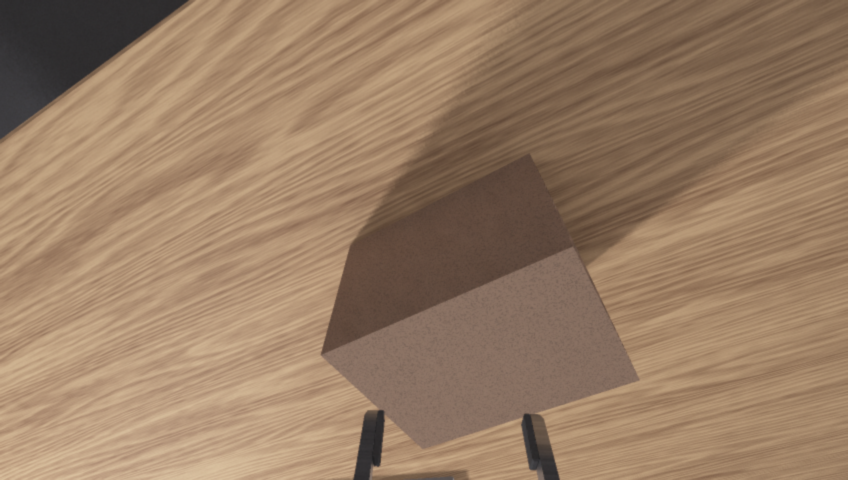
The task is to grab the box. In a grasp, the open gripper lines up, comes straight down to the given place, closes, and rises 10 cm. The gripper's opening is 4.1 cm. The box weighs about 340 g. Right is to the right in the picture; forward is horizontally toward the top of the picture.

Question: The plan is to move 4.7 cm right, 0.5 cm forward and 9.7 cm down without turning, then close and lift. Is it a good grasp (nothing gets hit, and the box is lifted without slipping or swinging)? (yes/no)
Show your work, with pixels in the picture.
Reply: Open fingertips: [502, 225] and [588, 227]
Their height above the table: 7.4 cm
Way in: clear.
The fingers overlap it by 2.4 cm from their tips.
They meet a corner or a slope.
That's too steep for friction to hold.
Answer: no
